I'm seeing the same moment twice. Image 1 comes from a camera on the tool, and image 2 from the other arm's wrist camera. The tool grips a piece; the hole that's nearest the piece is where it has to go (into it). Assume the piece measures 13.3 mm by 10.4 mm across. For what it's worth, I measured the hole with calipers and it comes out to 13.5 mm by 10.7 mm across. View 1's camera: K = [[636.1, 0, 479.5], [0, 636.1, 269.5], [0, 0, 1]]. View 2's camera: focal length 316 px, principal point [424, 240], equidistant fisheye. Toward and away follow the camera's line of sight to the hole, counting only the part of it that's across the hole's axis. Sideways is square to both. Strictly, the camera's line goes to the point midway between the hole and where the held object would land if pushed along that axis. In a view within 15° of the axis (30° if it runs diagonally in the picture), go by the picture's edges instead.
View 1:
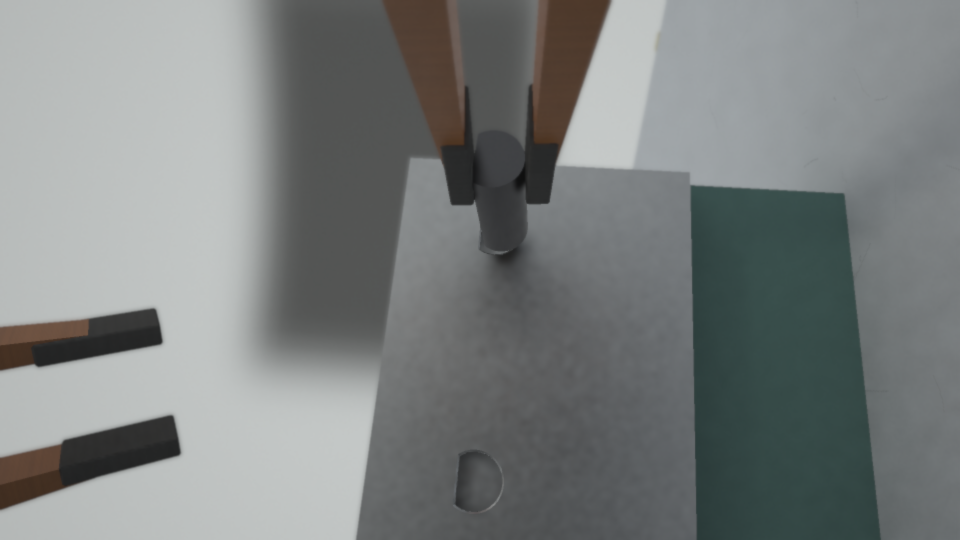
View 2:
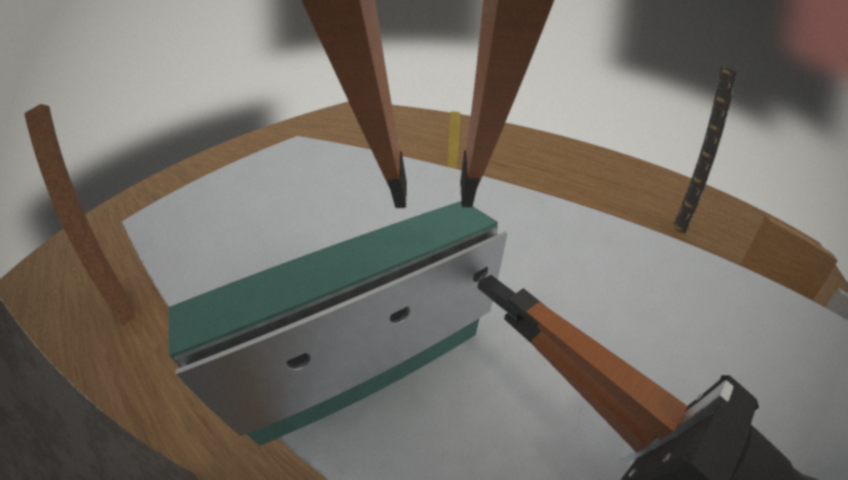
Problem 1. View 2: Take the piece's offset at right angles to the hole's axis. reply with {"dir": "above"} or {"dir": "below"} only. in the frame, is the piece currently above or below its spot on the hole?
{"dir": "below"}
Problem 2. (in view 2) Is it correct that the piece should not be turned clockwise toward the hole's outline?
Yes
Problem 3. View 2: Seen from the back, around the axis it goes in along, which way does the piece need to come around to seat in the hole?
Counterclockwise
